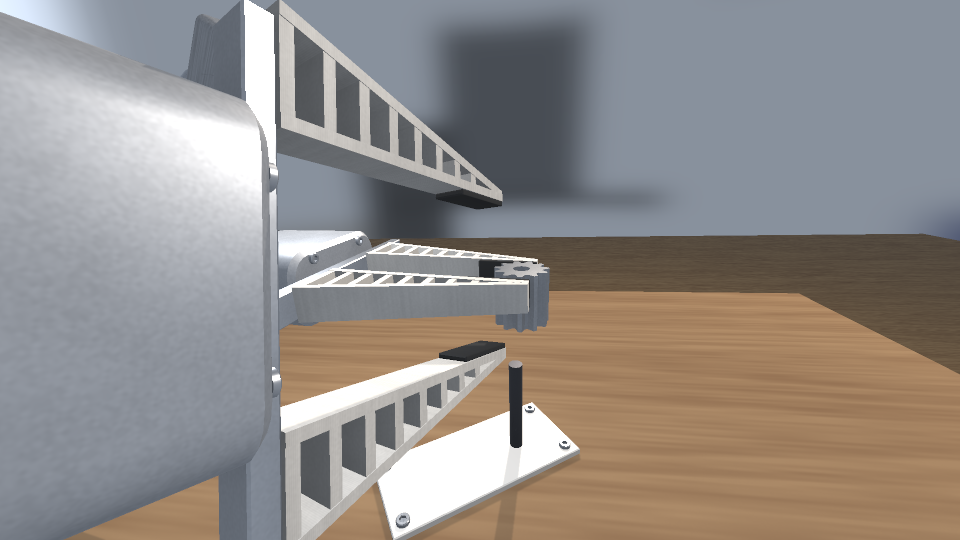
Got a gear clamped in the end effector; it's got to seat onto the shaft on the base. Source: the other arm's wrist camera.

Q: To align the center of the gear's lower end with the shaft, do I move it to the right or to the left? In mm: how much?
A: 2.8 mm left
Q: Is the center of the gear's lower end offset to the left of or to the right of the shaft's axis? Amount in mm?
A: 2.8 mm right
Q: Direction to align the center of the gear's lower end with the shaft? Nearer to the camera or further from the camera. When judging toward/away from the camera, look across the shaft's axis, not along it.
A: further
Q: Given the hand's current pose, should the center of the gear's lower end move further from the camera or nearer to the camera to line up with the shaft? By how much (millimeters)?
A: 12.2 mm further
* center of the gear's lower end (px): [521, 320]
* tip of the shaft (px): [515, 363]
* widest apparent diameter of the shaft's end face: 14 px
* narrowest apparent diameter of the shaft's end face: 7 px
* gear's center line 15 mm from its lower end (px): [521, 287]
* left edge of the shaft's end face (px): [508, 363]
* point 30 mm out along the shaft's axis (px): [514, 307]
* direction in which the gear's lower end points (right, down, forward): [0.03, 0.96, 0.29]
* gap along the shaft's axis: 29.3 mm
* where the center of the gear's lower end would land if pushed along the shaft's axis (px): [521, 378]
